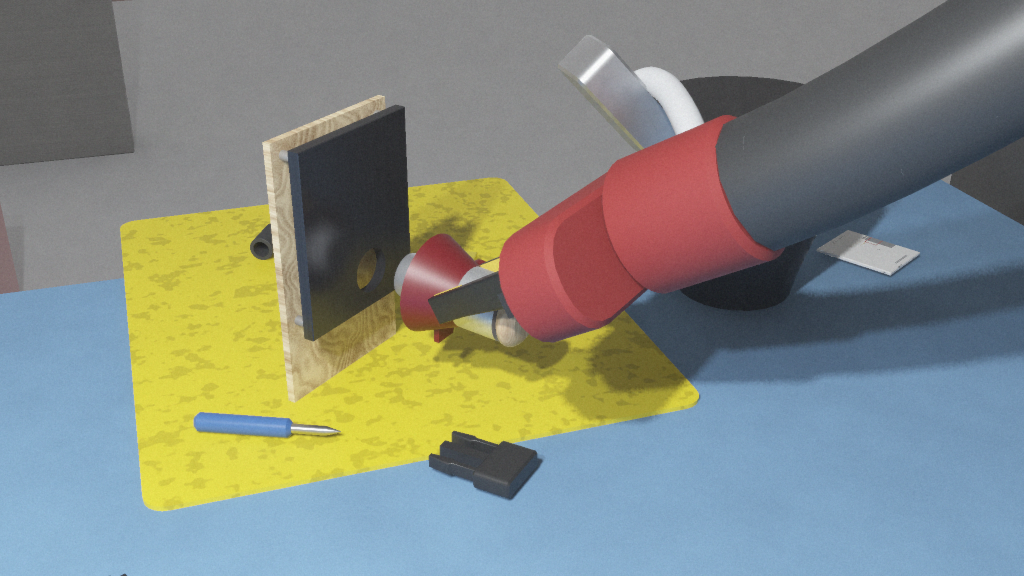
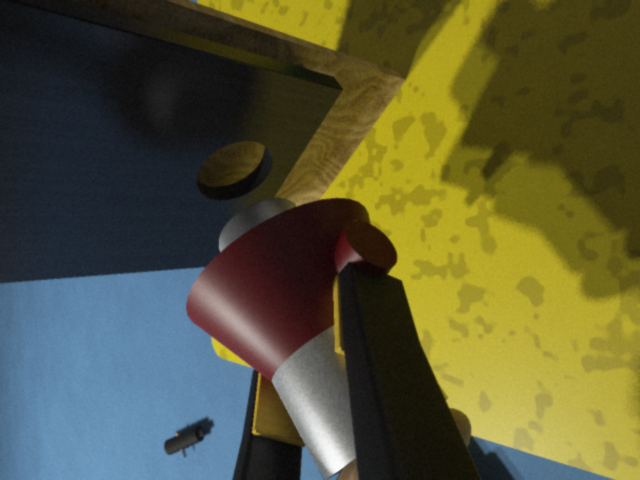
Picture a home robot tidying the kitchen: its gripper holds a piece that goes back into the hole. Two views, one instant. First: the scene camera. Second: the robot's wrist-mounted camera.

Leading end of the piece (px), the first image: (407, 274)
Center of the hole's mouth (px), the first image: (371, 270)
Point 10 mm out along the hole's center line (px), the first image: (386, 274)
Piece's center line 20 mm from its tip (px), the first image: (439, 285)
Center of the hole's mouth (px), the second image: (235, 172)
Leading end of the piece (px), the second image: (258, 227)
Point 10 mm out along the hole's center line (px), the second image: (248, 196)
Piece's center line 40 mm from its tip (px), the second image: (336, 354)
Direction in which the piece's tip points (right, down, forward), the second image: [-0.51, -0.75, 0.42]
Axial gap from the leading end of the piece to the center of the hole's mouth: 2.3 cm
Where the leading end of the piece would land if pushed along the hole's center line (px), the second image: (227, 169)
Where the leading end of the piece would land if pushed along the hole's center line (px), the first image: (372, 263)

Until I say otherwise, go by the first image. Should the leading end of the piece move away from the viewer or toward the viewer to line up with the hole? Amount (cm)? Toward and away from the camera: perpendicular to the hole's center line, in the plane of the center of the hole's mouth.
Away, 0.1 cm

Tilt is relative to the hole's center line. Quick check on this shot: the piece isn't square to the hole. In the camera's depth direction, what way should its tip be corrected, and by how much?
Away from the camera, 3°

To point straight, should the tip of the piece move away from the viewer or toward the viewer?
away

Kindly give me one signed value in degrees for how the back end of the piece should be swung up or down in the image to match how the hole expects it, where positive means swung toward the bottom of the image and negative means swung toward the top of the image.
-3°
